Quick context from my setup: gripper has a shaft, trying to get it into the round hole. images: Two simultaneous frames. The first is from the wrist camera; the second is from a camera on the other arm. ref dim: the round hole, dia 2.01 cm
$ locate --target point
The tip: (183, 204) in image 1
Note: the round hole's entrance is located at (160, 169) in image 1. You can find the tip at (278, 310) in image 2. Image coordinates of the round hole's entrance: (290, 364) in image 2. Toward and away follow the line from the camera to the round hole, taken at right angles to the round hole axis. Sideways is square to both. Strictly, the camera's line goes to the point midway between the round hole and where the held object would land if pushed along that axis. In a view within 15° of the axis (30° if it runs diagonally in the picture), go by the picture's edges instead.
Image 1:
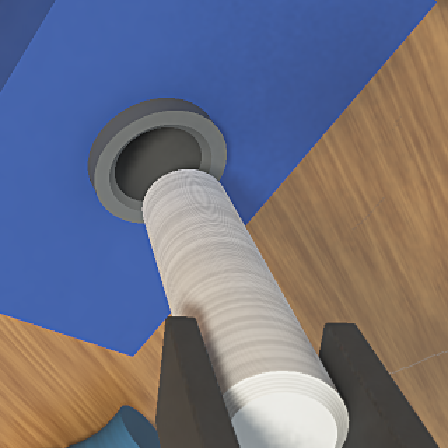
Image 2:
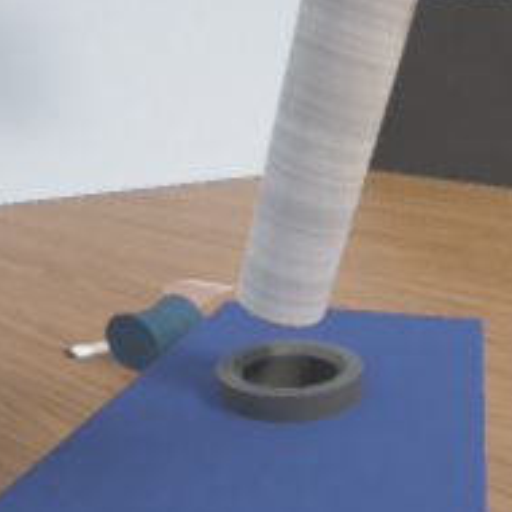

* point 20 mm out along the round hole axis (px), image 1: (191, 220)
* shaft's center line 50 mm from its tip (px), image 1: (231, 318)
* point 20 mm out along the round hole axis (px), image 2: (287, 271)
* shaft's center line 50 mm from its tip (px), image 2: (345, 52)
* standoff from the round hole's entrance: 11.5 mm
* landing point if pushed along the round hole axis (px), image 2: (280, 362)
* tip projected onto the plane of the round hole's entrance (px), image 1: (166, 176)
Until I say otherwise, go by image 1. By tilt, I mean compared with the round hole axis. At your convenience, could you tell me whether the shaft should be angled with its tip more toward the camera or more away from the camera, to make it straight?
Toward
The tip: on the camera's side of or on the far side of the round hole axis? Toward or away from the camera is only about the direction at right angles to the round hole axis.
far side
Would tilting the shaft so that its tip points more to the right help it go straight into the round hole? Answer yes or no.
no
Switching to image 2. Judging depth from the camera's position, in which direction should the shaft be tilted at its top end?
Away from the camera's position
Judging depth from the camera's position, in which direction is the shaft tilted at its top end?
Toward the camera's position
